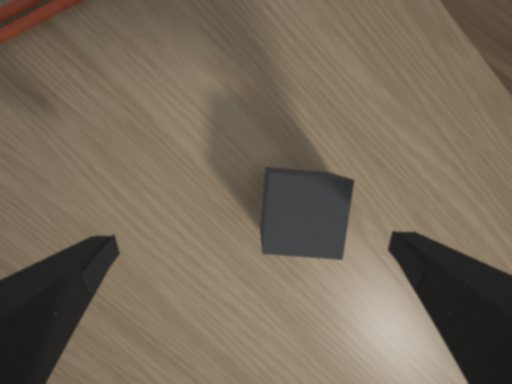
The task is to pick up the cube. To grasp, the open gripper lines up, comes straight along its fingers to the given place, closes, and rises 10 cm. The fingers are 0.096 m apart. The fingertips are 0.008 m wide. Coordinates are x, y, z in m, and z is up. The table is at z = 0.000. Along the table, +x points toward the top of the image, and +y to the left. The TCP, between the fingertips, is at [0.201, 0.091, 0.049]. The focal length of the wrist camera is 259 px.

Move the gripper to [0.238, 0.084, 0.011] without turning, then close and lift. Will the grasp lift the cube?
No

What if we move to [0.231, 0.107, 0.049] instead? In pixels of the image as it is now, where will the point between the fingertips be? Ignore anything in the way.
[205, 156]

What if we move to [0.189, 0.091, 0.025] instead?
[253, 247]

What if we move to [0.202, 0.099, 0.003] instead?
[238, 208]
